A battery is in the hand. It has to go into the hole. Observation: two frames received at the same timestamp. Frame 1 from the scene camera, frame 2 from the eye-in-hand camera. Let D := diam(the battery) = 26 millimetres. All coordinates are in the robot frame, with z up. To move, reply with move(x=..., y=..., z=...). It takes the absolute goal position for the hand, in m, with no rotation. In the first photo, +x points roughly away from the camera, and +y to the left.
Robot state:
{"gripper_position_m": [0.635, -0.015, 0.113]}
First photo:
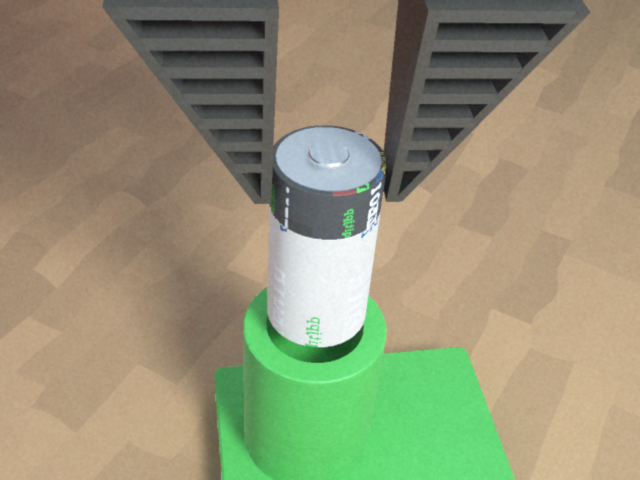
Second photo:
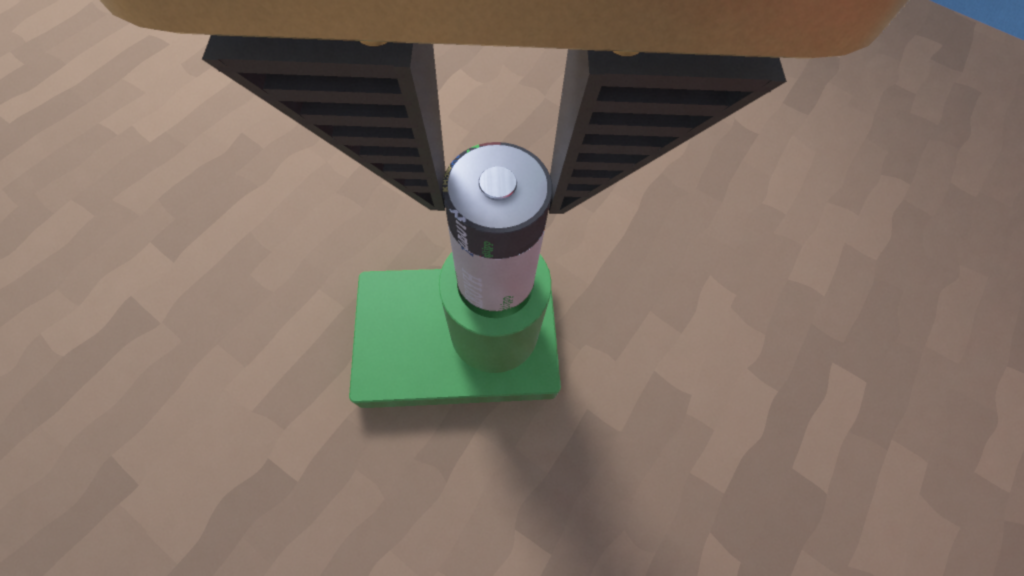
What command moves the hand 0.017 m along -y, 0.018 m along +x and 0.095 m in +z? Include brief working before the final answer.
Now at [0.635, -0.015, 0.113]
Move by [0.018, -0.017, 0.095]
x: 0.635 + 0.018 = 0.653
y: -0.015 - 0.017 = -0.032
z: 0.113 + 0.095 = 0.208
Final answer: move(x=0.653, y=-0.032, z=0.208)
